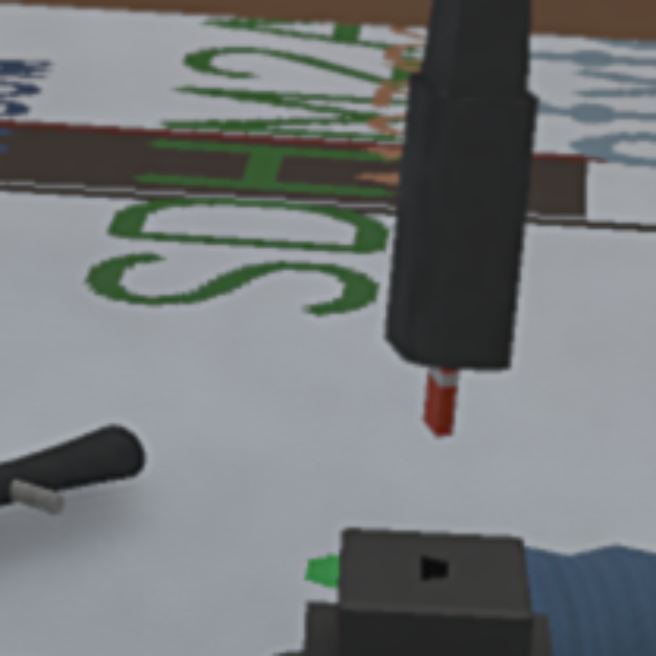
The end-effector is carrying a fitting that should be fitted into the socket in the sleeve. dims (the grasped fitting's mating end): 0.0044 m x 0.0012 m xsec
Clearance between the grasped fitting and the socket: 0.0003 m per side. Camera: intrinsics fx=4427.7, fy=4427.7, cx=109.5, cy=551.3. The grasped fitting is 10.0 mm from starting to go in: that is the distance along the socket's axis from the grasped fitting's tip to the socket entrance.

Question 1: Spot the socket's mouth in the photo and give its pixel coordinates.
[434, 567]
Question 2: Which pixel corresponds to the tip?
[438, 430]
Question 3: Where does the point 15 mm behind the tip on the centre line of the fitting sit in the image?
[463, 190]
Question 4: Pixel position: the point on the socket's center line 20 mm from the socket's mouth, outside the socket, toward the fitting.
[454, 260]
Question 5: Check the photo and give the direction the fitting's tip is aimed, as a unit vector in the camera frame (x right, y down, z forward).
[-0.08, 0.96, 0.25]
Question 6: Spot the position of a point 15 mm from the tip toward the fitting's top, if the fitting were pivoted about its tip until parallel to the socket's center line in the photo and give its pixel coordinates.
[453, 193]
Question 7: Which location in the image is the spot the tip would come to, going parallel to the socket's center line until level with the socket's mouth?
[428, 583]
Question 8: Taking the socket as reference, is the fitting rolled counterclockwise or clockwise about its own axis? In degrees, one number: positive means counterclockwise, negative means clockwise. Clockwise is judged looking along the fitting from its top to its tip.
10
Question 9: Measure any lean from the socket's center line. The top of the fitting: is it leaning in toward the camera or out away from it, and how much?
Out away from the camera, 4 degrees
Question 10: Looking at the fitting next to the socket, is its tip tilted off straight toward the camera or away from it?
Its tip is tilted off toward the camera.
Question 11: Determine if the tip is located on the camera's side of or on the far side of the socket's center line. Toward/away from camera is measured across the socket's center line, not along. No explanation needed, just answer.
Camera's side
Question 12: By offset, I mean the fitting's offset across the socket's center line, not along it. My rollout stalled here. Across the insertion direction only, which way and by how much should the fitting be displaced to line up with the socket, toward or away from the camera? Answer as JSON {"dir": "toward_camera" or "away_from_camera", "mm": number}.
{"dir": "away_from_camera", "mm": 3.3}
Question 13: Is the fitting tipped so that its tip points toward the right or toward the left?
Its tip points toward the left.
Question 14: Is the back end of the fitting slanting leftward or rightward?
It slants rightward.
